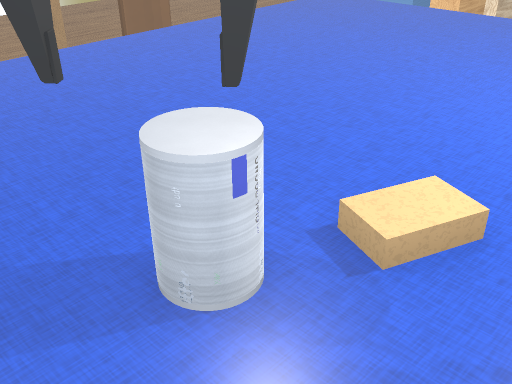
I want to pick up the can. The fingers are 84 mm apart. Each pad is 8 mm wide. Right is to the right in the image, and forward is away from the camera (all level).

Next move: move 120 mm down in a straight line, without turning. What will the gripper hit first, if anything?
The can
